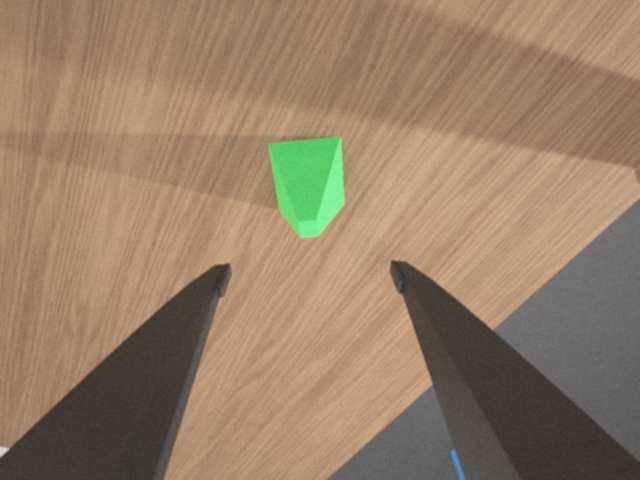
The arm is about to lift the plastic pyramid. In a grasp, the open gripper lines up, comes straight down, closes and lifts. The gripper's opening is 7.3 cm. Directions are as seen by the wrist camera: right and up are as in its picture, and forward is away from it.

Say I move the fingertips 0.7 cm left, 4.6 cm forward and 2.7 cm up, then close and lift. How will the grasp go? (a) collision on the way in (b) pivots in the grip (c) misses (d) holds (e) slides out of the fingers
d

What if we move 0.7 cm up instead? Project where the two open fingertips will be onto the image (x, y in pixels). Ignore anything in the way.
(231, 253) and (389, 250)

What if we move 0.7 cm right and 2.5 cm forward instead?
(257, 264) and (392, 261)

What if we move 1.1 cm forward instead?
(237, 266) and (385, 263)

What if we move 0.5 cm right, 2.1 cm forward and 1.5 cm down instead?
(251, 293) and (389, 290)
